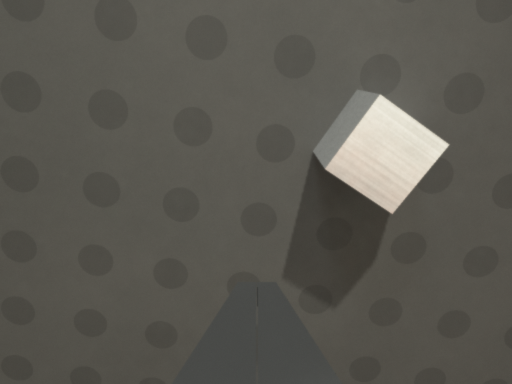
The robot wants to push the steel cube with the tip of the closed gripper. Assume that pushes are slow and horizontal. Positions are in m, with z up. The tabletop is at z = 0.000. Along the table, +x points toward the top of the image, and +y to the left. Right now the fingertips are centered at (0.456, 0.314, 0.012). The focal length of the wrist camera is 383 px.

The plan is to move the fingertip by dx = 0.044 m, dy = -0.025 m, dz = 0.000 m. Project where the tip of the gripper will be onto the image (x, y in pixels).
(341, 162)

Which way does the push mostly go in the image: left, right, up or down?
up

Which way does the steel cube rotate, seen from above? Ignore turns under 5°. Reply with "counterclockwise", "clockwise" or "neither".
clockwise
